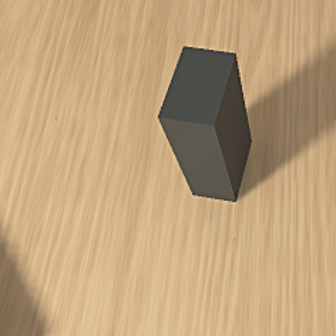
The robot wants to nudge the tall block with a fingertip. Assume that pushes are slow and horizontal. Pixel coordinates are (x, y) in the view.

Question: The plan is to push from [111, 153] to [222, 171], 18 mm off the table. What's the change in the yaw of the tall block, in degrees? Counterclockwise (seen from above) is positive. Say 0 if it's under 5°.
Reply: 39
